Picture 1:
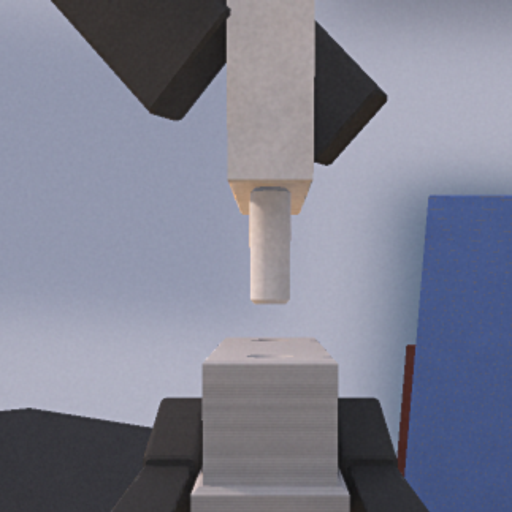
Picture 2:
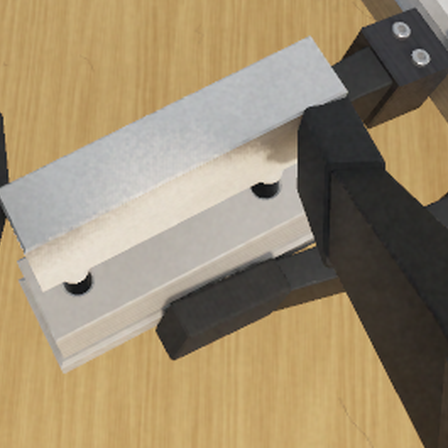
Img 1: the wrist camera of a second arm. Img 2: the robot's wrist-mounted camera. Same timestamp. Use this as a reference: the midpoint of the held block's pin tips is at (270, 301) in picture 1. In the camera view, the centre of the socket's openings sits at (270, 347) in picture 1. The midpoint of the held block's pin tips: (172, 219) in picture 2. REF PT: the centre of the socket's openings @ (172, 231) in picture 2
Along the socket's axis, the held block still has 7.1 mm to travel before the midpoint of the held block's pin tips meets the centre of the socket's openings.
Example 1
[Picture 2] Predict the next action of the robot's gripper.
It's lined up and straight, so guide it straight in.

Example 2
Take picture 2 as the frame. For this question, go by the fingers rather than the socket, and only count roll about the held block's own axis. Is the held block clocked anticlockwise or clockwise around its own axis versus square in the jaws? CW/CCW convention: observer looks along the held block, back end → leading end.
anticlockwise
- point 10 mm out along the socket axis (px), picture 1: (270, 283)
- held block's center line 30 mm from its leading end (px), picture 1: (270, 103)
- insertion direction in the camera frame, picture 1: [0.00, 0.99, 0.15]
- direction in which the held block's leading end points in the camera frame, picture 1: [0.00, 0.99, 0.15]
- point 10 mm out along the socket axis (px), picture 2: (172, 214)
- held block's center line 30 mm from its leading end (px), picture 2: (172, 161)
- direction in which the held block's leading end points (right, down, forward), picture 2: [0.05, 0.39, 0.92]
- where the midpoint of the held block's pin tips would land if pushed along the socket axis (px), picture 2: (172, 231)
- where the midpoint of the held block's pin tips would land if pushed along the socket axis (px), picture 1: (270, 347)

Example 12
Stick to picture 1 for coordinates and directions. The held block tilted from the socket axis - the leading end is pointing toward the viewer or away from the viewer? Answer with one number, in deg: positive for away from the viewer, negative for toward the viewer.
0
